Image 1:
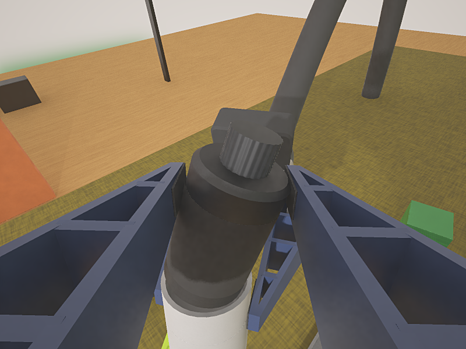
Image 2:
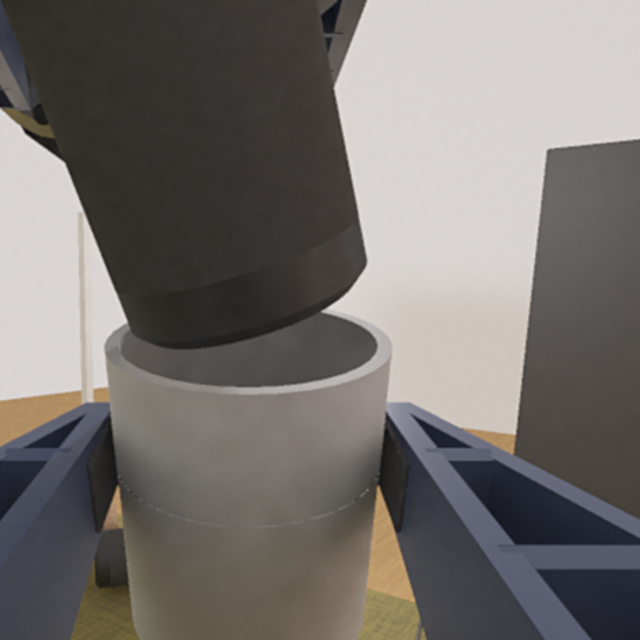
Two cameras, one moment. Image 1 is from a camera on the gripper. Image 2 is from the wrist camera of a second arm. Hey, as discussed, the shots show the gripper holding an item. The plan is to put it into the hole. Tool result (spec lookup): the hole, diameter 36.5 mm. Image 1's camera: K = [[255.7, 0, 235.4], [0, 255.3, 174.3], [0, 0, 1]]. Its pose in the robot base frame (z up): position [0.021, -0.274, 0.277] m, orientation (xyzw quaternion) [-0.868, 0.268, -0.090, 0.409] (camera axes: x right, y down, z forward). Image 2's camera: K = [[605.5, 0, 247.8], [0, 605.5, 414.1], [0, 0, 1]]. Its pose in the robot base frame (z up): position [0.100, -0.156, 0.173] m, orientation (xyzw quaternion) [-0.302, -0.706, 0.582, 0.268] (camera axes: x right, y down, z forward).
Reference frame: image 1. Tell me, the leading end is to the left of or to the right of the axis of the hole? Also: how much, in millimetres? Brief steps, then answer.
Leading end at [204, 272], hole at [207, 275]
Gap along the axis ≈ 4.4 mm
Pushed straight in, it lands at [204, 279]
Its miss has a component of 3.0 px to the left
Scale that way ≈ 2.27 px/mm
Offset = 3.0 / 2.27 = 1.3 mm
So: 1.3 mm left
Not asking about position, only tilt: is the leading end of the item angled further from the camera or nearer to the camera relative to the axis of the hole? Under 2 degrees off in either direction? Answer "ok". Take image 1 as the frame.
Further
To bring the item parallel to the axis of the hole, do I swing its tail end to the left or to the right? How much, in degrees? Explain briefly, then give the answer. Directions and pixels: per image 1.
Leading end at [204, 272]
50 mm back along its center line: [239, 177]
If it were straight, that would be at [200, 168]
The difference has a component of 38.5 px to the right
At about 2.91 px/mm, that's 38.5 / 2.91 = 13.2 mm
Its tail end leans asin(13.2 / 50) = 15° that way, so its leading end points to the left
So: 15 degrees left
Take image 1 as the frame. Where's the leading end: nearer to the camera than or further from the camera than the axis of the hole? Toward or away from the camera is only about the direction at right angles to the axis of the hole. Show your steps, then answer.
Image 1: leading end at [204, 272], hole at [207, 275]
Image 2: leading end at [249, 302], hole at [248, 338]
Let g be the gap along the axis, d the offset away from image 1's camera, and s the offset to the right in image 1
s ≈ -1.3 mm
In image 1 it looks 1.1 mm out along the axis: 0.67 g + 0.74 d + 0.01 s = 1.1
In image 2 it looks 5.1 mm out along the axis: 0.95 g - 0.29 d - 0.12 s = 5.1
Solving: g = 4.4 mm, d = -2.5 mm
So: Nearer
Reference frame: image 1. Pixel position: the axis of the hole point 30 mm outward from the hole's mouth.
[205, 220]
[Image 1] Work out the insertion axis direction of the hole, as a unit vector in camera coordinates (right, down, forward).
[-0.03, 0.89, 0.45]
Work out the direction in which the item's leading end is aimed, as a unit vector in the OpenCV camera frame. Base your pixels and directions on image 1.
[-0.30, 0.83, 0.47]
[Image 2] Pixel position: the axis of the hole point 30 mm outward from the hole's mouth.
[248, 102]
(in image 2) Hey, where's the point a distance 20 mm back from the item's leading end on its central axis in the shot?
[207, 158]
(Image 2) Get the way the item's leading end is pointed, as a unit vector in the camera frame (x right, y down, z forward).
[0.28, 0.86, 0.43]
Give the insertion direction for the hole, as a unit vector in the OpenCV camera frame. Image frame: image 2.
[0.00, 0.90, 0.43]
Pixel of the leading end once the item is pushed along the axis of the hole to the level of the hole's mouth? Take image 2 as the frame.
[249, 332]
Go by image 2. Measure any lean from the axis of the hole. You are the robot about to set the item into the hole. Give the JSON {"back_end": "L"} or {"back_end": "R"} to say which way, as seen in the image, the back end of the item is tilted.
{"back_end": "L"}
